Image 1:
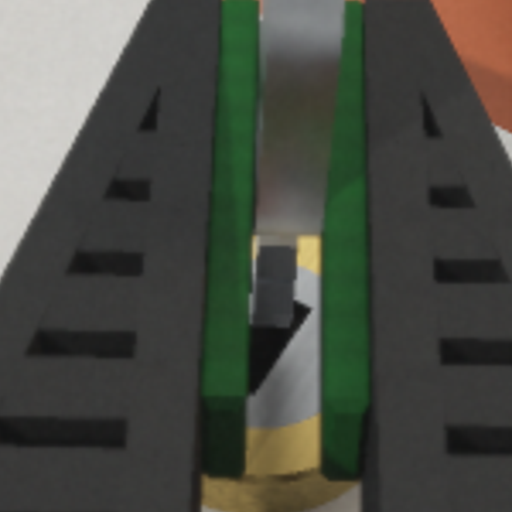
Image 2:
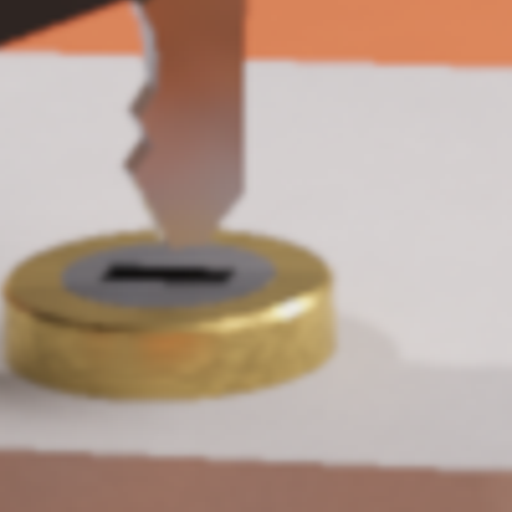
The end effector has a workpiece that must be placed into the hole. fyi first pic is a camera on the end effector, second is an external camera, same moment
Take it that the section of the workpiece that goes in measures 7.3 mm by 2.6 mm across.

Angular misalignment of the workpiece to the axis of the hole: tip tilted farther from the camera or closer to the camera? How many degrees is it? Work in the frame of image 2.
0 degrees

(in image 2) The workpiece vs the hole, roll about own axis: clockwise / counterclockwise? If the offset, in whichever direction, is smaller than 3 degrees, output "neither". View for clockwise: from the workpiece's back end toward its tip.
counterclockwise

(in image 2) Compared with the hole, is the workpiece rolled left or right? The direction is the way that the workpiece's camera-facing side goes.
right

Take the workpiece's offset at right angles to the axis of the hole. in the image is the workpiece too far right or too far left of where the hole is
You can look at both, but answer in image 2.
too far right

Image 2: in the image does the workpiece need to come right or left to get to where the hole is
left

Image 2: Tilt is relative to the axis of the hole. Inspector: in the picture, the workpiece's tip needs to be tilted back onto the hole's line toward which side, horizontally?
Right
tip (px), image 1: (270, 313)
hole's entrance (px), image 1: (263, 340)
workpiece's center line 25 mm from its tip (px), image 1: (290, 64)
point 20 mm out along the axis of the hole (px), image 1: (272, 162)
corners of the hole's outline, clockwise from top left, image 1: (272, 287), (312, 309), (253, 396), (211, 373)
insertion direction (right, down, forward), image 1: [-0.04, 0.75, 0.67]
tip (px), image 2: (180, 240)
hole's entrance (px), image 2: (168, 275)
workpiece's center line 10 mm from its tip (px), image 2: (182, 84)
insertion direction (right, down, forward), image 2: [0.02, 0.95, 0.30]
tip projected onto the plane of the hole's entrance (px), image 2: (181, 275)
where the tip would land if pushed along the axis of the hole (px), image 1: (269, 331)
